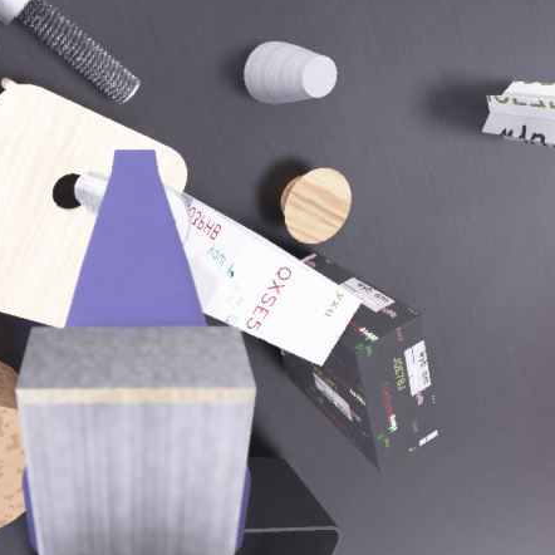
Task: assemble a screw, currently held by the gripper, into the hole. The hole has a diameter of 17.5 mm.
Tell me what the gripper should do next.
Swing the screw's tail end 7° down in the image, pivoting on its tip. Shift the screw 7.2 mm left and 3.4 mm down in the image. Then guide it straight in.
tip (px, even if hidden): [92, 189]
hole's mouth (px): [72, 192]
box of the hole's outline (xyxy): [52, 173, 91, 211]
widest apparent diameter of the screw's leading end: 34 px
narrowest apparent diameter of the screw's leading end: 33 px
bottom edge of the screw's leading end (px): [93, 205]
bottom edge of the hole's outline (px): [72, 211]
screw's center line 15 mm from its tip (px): [101, 194]
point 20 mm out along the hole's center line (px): [82, 206]
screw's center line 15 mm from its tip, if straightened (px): [101, 198]
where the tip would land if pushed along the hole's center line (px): [87, 184]
